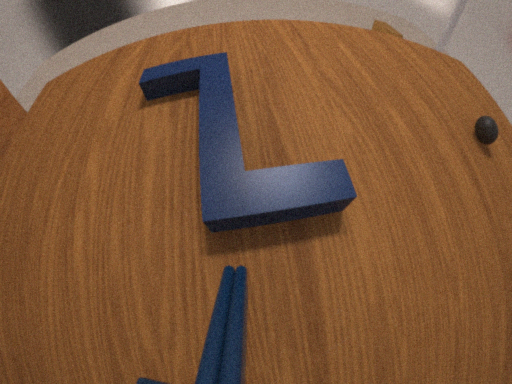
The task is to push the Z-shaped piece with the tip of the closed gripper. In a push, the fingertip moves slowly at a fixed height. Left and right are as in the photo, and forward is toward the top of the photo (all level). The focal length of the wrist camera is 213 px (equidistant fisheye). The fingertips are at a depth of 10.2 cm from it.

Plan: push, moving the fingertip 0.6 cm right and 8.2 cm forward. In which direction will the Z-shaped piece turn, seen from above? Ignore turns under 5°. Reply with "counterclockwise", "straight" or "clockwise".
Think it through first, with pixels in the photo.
The push goes from (236, 283) to (249, 149).
In the photo, it goes mostly up.
The center of mass is at (218, 117).
The push's line passes right of the center of mass.
Pushing up, right of the center of mass, turns it counterclockwise.
Answer: counterclockwise

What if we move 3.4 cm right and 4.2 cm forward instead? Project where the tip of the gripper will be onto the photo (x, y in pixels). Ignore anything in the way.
(298, 207)

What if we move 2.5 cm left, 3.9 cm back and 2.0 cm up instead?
(174, 362)

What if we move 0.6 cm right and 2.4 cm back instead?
(248, 329)
